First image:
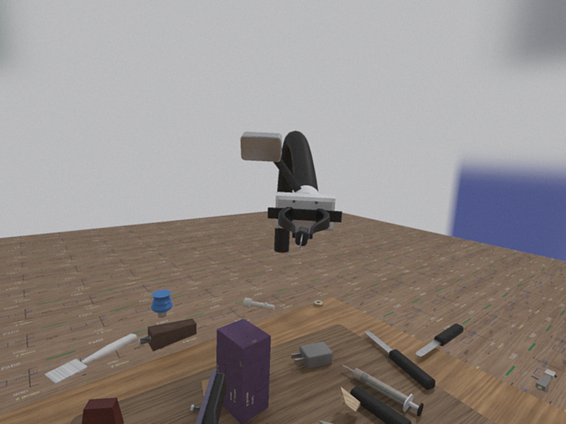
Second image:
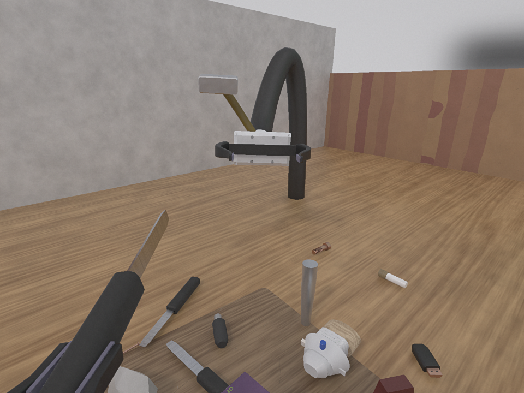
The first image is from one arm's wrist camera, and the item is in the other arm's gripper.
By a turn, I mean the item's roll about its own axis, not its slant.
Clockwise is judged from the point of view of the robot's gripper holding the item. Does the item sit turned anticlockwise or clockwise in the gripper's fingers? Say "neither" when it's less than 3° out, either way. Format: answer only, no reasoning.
Anticlockwise
